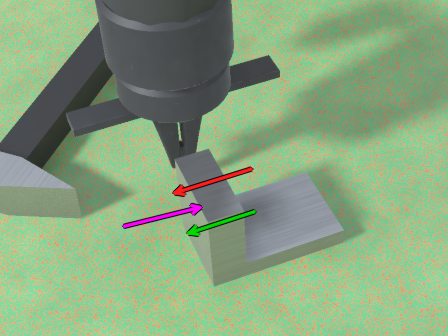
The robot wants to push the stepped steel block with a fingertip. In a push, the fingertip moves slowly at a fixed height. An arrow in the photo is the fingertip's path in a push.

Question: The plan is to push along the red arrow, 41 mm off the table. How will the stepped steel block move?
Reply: It slides, and turns counterclockwise by about 40° (seen from above).
